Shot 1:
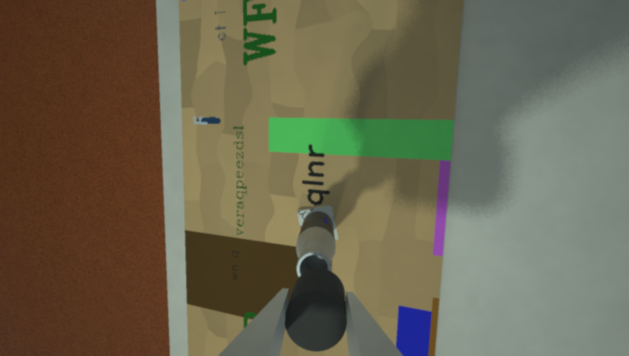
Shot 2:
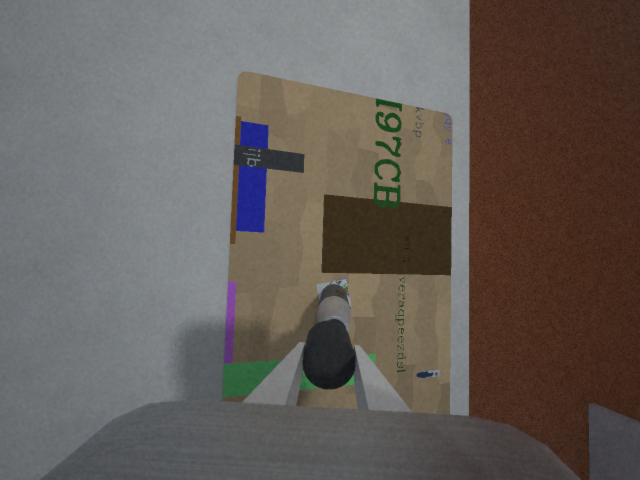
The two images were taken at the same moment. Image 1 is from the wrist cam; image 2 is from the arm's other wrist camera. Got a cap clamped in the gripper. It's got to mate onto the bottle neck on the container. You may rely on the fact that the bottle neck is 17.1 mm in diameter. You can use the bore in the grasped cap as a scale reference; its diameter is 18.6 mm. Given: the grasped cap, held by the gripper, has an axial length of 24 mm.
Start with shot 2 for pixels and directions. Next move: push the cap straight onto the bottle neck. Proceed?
Not yet. Swing the cap's tail end 2° to the left, pivoting on its leading end. Move the cap 3 mm to the right and 2 mm further from the camera. Then slide it straight on.
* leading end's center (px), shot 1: x=318, y=293
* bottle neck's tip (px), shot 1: x=313, y=269
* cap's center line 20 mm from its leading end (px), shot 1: x=316, y=315
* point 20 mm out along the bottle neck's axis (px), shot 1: x=312, y=284
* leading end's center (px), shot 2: x=328, y=342
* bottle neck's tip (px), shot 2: x=334, y=331
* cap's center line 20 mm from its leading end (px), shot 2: x=329, y=359
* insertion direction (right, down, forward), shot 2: [0.02, -0.02, 1.00]
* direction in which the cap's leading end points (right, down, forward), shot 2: [-0.01, -0.03, 1.00]
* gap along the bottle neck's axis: 24 mm
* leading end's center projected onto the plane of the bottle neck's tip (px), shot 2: x=329, y=327
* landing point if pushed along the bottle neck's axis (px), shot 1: x=319, y=273
